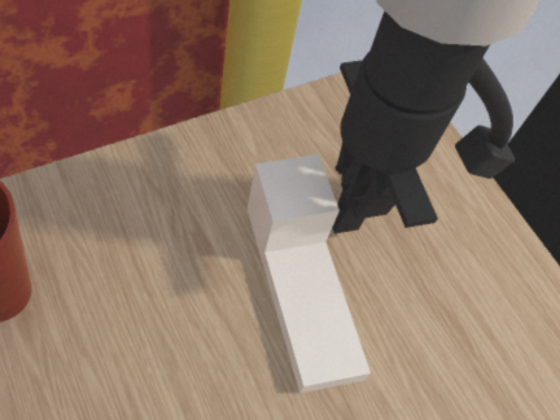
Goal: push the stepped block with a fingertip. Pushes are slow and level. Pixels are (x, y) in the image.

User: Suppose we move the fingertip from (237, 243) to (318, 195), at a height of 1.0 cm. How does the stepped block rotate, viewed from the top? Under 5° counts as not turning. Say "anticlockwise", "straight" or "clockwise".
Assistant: clockwise
